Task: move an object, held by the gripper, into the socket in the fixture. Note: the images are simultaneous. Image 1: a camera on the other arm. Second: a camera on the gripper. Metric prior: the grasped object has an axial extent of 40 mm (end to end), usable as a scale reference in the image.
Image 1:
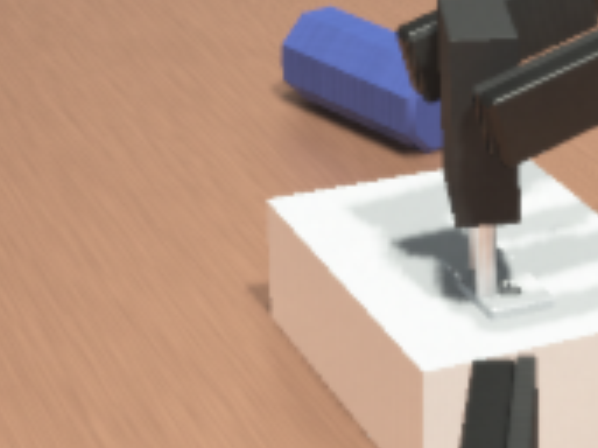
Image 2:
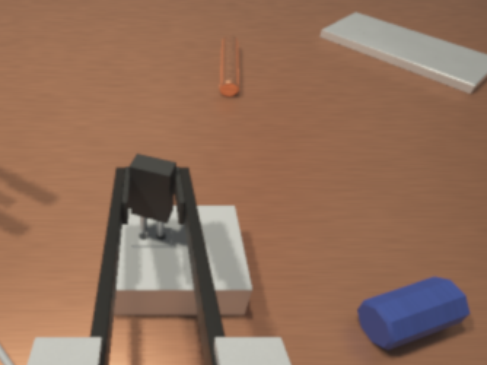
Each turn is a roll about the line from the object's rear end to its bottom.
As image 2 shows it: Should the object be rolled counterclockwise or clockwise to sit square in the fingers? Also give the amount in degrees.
counterclockwise, 20°
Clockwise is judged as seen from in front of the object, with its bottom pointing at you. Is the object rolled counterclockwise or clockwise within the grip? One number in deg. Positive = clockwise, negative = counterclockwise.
-20
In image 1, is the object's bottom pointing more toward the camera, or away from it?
away
